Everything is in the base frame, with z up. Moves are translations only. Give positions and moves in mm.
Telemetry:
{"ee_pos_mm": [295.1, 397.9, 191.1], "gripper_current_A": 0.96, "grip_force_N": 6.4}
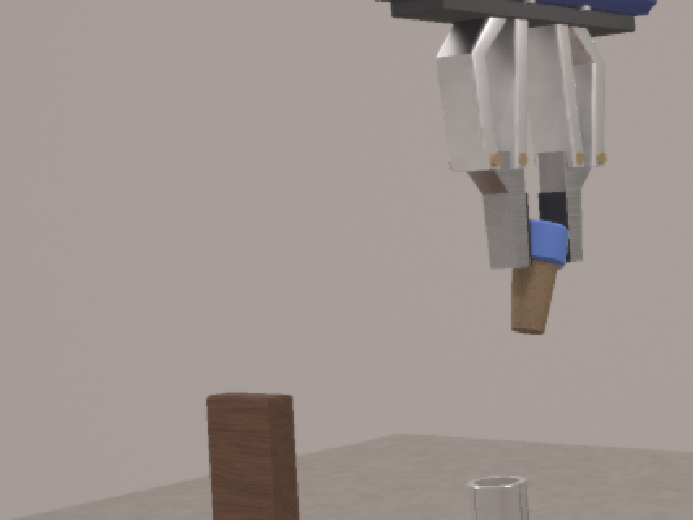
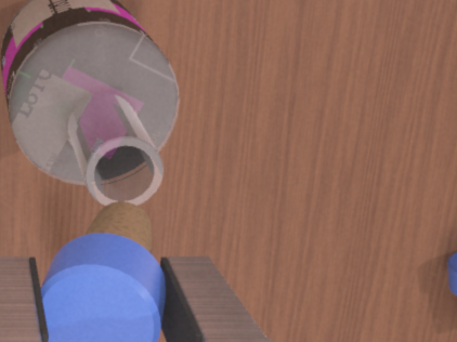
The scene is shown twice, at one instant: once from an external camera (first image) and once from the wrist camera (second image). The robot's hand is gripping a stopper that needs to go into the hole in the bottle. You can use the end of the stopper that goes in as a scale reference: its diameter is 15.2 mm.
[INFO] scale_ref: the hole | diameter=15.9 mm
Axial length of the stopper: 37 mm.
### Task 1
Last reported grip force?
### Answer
6.4 N

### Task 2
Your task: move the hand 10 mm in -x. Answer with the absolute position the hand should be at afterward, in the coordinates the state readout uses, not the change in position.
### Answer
[285.1, 397.9, 191.1]
